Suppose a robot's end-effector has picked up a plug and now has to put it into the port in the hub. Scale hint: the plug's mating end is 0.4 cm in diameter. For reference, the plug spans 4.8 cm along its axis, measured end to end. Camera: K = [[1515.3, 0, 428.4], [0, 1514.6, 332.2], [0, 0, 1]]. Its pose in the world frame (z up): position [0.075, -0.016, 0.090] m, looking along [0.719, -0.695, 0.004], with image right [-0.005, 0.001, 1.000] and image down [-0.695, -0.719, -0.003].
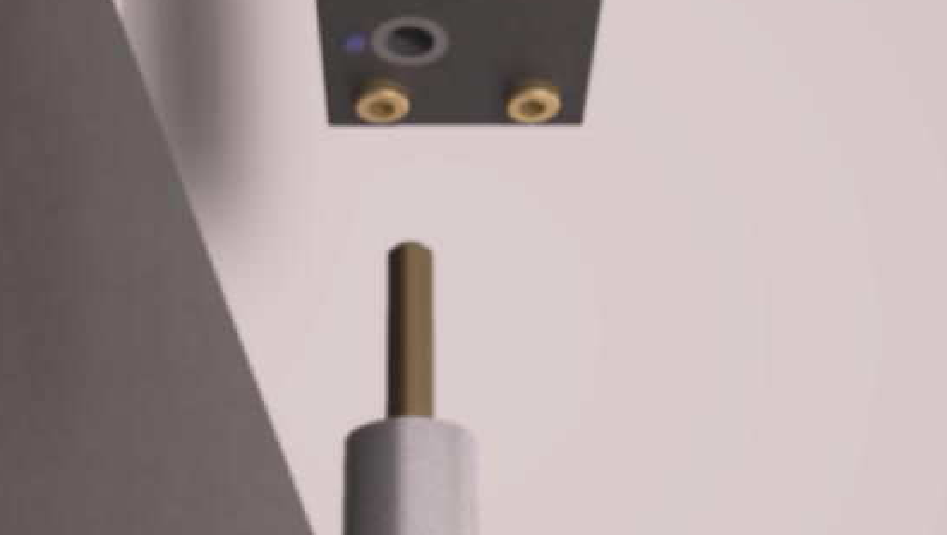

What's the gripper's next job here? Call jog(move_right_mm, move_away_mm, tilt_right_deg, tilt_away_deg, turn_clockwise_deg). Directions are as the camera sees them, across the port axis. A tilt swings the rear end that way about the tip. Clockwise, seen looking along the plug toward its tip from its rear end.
jog(-0.1, -0.1, 0, 0, 0)
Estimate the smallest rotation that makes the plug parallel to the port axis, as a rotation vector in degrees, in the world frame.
[0, 0, 0]
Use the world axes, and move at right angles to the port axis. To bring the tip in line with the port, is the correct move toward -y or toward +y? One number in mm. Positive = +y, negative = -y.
0.1
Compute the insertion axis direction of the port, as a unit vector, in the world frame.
[0.95, 0.32, 0.00]
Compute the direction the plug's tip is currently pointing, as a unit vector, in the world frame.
[0.95, 0.32, 0.00]
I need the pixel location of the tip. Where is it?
(410, 249)
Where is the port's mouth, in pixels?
(409, 41)
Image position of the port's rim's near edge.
(409, 25)
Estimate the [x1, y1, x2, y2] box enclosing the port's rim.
[385, 25, 434, 56]
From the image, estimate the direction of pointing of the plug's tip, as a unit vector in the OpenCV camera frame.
[0.00, -0.89, 0.46]
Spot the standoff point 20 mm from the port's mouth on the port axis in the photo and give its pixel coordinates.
(409, 227)
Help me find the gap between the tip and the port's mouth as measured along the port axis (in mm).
22.1 mm
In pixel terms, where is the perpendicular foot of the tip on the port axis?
(409, 248)
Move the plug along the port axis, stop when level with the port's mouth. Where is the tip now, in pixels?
(410, 41)
